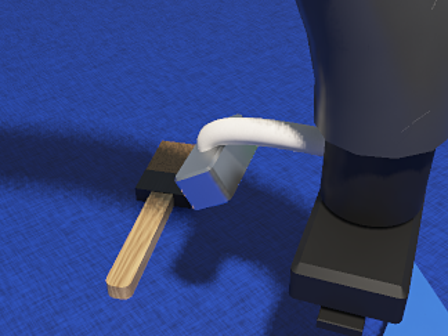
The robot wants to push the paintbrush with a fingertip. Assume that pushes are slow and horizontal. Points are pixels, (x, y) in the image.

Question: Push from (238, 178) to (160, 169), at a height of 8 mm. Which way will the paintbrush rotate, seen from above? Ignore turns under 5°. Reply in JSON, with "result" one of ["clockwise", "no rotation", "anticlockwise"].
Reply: {"result": "anticlockwise"}
